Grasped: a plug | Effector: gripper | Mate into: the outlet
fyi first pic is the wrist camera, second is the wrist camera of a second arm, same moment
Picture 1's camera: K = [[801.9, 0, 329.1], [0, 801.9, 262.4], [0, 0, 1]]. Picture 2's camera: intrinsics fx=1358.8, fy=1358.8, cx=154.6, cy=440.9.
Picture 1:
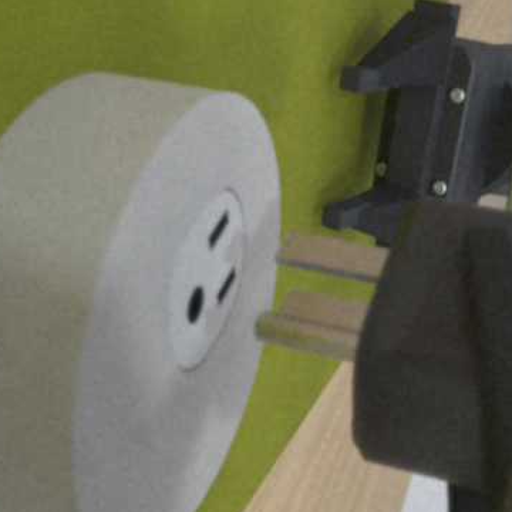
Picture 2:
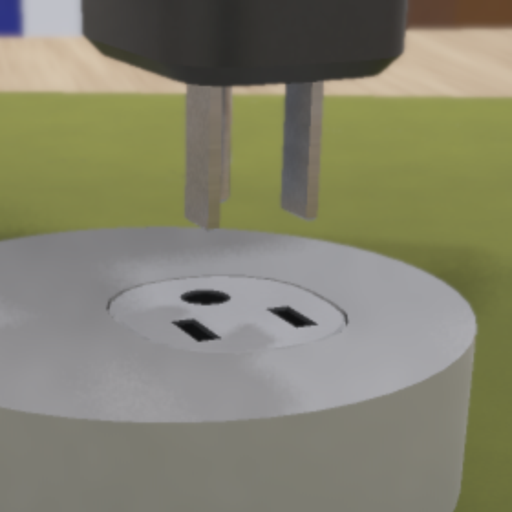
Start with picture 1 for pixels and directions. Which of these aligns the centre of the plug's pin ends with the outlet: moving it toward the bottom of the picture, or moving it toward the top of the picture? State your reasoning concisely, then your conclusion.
Tip at (271, 297), outlet at (210, 279)
Gap along the axis ≈ 11.6 mm
Pushed straight in, it lands at (202, 283)
Its miss has a component of 5.1 px toward the bottom of the picture
Scale that way ≈ 6.28 px/mm
Offset = 5.1 / 6.28 = 0.8 mm
=> Up
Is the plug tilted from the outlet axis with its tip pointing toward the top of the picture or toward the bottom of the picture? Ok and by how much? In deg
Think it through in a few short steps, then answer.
Tip at (271, 297)
20 mm back along its center line: (398, 325)
If it were straight, that would be at (398, 325)
The difference has a component of 0.0 px toward the bottom of the picture
At about 6.73 px/mm, that's 0.0 / 6.73 = 0.0 mm
Its tail end leans asin(0.0 / 20) = 0° that way
=> 0°
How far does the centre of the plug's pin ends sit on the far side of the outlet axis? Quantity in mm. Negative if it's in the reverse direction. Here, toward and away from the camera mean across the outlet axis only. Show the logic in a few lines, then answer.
Picture 1: tip at (271, 297), outlet at (210, 279)
Picture 2: tip at (231, 210), outlet at (225, 310)
Let g be the gap along the axis, d the offset away from picture 1's camera, and s the offset downward in picture 1
s ≈ 0.8 mm
In picture 1 it looks 9.7 mm out along the axis: 0.94 g + 0.35 d = 9.7
In picture 2 it looks 12.0 mm out along the axis: 0.95 g - 0.29 d + 0.11 s = 12.0
Solving: g = 11.5 mm, d = -3.3 mm
=> -3.3
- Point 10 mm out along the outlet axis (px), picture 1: (269, 292)
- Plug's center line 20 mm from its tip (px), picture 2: (235, 38)
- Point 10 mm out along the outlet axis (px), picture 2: (227, 230)
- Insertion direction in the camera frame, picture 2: [0.00, 0.92, 0.40]
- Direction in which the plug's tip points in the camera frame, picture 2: [0.00, 0.92, 0.40]
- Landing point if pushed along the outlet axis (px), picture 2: (229, 302)
